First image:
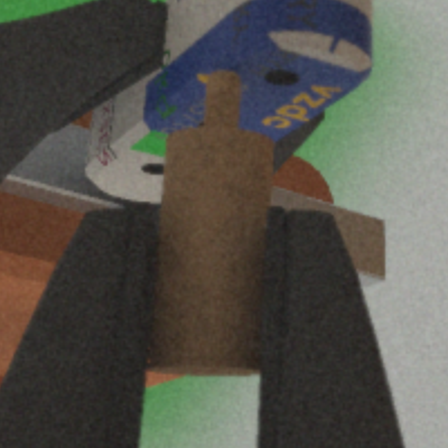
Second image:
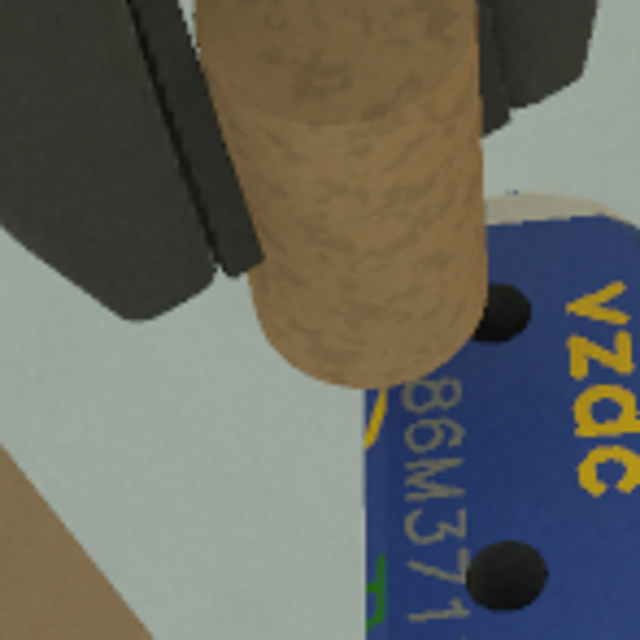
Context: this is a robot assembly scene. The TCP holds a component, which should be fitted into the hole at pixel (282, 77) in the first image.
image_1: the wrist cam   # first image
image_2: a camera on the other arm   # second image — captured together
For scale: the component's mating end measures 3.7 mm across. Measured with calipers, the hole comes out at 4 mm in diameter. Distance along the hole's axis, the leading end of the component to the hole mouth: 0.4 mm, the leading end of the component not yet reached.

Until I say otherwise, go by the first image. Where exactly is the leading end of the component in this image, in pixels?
(224, 75)
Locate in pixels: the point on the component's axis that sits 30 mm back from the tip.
(206, 365)
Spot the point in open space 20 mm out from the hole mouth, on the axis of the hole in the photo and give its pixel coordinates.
(275, 256)
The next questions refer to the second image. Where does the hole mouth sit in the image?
(493, 313)
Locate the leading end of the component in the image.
(379, 354)
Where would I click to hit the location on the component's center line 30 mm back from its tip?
(336, 18)
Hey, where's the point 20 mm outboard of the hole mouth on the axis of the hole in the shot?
(453, 63)
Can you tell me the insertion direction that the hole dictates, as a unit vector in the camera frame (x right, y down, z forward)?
[-0.02, 0.62, 0.78]
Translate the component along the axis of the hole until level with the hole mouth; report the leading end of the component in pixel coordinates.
(380, 358)
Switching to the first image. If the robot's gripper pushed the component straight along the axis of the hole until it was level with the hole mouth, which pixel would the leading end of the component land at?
(224, 72)
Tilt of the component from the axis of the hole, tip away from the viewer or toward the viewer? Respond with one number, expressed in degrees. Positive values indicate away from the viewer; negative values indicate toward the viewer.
-8
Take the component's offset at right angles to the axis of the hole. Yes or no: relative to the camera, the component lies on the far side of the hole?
No
